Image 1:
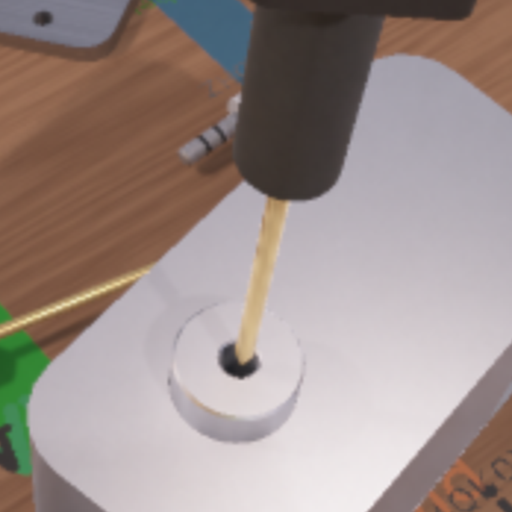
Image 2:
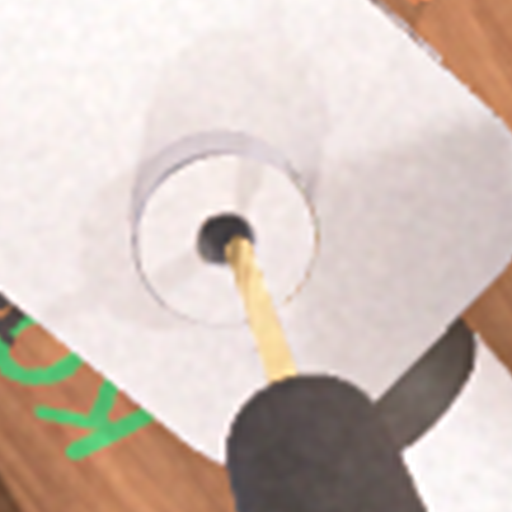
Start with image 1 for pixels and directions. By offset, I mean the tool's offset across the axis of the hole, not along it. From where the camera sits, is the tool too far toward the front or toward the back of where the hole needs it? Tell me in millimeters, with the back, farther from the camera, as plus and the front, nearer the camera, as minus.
-0.6 mm
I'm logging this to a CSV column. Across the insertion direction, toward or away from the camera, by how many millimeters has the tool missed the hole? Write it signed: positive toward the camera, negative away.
0.6
